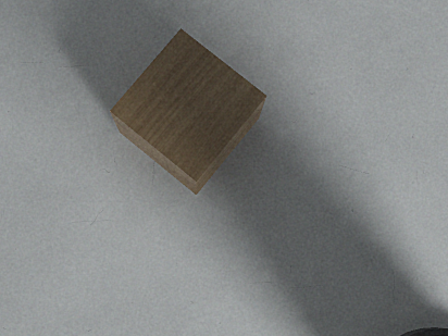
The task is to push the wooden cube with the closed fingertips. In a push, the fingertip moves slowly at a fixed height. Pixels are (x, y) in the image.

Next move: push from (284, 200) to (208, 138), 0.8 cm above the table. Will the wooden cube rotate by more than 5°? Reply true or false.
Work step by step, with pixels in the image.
In the image, it goes mostly left.
The center of mass is at (188, 115). Projected to the push's height, it's at (189, 122).
The push's line passes through the center of mass.
Pushing left, through the center of mass, slides it with almost no turn.
Answer: false
